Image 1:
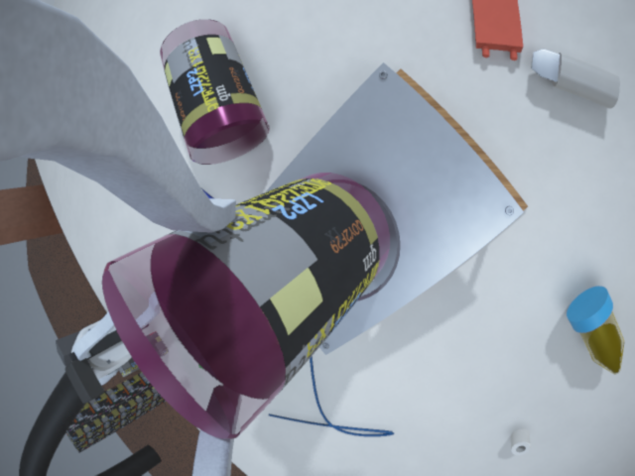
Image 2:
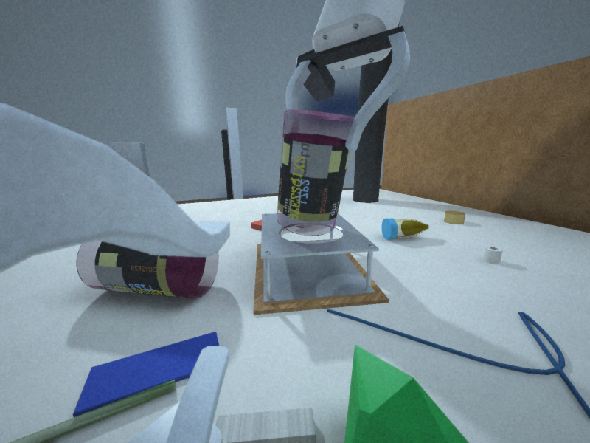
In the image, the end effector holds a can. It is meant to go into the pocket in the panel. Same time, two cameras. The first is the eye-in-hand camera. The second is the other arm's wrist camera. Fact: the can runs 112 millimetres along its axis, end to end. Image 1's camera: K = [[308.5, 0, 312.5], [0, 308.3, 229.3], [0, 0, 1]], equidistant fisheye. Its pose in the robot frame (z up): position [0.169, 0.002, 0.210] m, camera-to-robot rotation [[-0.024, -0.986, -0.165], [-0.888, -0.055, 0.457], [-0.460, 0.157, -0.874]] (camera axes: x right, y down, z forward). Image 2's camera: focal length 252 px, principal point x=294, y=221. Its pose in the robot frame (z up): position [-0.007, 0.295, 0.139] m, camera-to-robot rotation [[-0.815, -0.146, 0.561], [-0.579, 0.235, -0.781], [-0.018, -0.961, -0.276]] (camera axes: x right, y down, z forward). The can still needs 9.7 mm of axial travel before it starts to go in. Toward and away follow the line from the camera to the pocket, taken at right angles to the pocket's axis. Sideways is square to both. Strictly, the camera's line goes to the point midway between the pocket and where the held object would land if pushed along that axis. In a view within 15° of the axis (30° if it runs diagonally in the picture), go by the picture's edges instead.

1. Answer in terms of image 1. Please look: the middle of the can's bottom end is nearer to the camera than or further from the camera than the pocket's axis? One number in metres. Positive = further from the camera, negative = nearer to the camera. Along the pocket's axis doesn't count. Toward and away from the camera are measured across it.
-0.005

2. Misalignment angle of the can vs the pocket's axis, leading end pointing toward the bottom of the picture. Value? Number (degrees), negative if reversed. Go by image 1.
-8

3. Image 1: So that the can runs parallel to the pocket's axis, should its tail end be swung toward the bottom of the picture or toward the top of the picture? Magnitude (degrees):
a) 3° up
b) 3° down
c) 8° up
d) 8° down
c

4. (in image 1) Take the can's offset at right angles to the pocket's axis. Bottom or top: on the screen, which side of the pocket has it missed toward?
top

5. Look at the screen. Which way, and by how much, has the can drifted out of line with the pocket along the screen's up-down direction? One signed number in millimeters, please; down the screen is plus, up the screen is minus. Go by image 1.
-7 mm

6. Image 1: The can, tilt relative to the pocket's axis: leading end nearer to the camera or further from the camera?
Nearer

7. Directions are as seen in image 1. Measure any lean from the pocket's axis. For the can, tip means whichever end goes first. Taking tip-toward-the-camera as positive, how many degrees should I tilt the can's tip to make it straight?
-10 degrees
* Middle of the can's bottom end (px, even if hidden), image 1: x=332, y=231
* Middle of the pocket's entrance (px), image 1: x=337, y=243
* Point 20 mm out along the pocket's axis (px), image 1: x=322, y=250
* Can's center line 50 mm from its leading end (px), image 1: x=276, y=274
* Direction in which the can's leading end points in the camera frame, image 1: [0.52, -0.35, 0.78]
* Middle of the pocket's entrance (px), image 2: x=311, y=231
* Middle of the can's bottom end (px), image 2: x=305, y=221
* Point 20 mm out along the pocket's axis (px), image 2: x=311, y=214
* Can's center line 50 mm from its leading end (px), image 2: x=311, y=178
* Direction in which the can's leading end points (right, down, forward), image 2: [-0.10, 0.89, 0.45]
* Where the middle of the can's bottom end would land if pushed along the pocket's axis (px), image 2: x=305, y=230
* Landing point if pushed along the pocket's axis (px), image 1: x=339, y=229
